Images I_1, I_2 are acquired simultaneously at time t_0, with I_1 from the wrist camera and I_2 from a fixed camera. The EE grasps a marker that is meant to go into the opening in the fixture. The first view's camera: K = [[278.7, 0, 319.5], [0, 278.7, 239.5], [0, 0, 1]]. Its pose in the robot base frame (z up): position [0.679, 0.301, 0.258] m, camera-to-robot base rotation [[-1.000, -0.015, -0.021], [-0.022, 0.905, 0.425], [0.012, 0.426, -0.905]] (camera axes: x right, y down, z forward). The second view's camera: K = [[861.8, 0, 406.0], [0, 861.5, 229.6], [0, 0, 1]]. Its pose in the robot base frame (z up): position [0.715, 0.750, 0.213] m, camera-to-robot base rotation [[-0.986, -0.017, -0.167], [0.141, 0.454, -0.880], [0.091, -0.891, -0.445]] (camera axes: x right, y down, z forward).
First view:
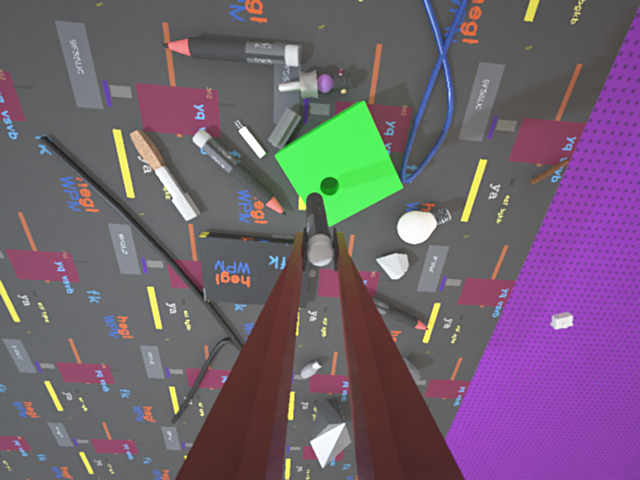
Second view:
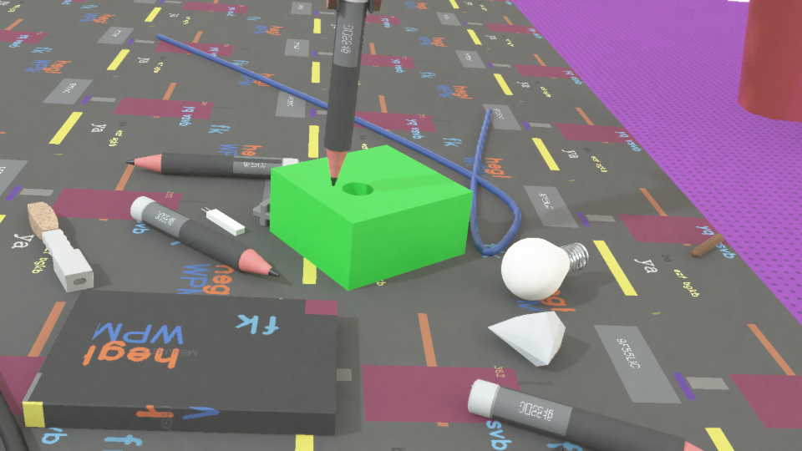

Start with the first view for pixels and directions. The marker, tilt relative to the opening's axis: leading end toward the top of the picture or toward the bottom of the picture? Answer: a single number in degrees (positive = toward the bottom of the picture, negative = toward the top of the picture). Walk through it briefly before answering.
Leading end at (313,192)
50 mm back along its center line: (316,215)
If it were straight, that would be at (313,213)
The difference has a component of 1.9 px toward the bottom of the picture
At about 1.47 px/mm, that's 1.9 / 1.47 = 1.3 mm
Its tail end leans asin(1.3 / 50) = 1° that way, so its leading end points toward the top of the picture
=> -1
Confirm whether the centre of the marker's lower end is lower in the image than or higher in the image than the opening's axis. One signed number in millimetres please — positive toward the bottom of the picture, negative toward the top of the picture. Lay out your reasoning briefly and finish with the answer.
Leading end at (313,192), opening at (329,186)
Gap along the axis ≈ 3.2 mm
Pushed straight in, it lands at (313,191)
Its miss has a component of 4.6 px toward the bottom of the picture
Scale that way ≈ 1.21 px/mm
Offset = 4.6 / 1.21 = 3.8 mm
=> 3.8
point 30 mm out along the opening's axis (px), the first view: (331,197)
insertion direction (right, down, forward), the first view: [-0.01, -0.43, 0.90]
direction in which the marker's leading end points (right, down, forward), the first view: [-0.05, -0.45, 0.89]
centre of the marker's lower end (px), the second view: (333,185)
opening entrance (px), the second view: (357,188)
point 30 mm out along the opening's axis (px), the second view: (361,132)
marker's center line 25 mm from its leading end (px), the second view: (338,138)
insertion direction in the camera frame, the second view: [-0.09, 0.89, 0.45]
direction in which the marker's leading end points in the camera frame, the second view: [-0.14, 0.88, 0.46]
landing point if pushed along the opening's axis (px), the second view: (332,191)
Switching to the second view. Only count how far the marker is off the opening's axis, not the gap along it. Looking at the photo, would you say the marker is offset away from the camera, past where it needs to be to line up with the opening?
No
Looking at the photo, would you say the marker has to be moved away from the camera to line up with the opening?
Yes
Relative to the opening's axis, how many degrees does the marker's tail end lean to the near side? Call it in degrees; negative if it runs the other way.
1
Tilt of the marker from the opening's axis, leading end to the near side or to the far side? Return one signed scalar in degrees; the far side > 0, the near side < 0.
1
